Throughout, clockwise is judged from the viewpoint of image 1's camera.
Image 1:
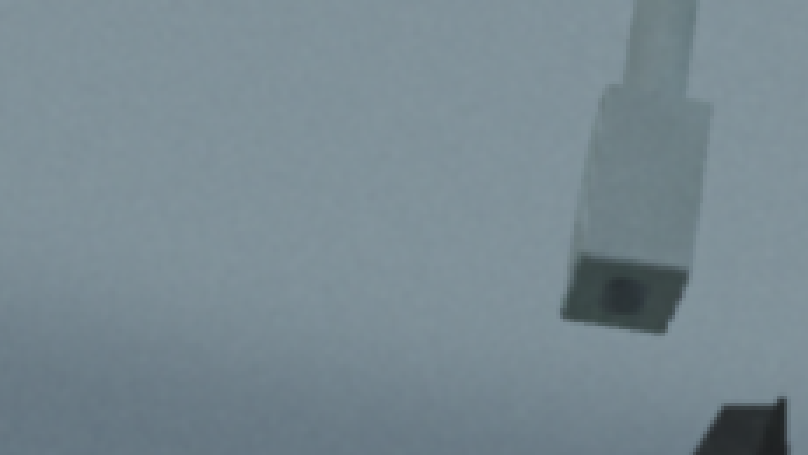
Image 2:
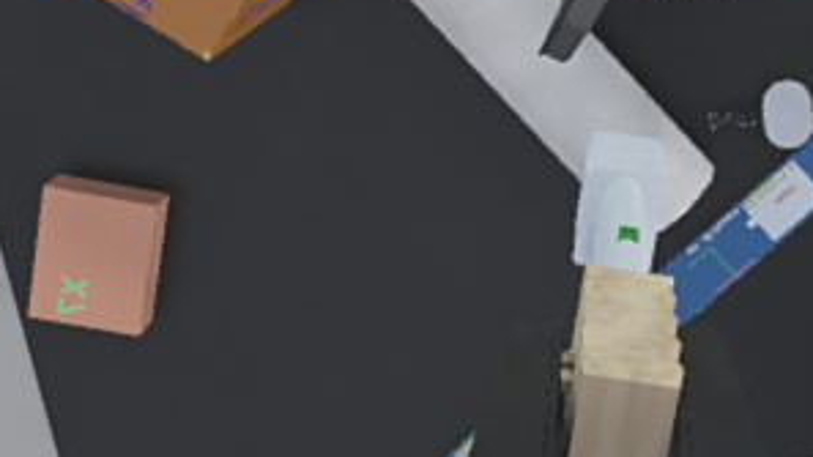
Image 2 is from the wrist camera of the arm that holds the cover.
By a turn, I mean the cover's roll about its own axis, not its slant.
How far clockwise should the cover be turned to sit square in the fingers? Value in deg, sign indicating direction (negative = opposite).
+9
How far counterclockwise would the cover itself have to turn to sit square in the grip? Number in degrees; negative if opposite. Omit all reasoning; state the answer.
-9
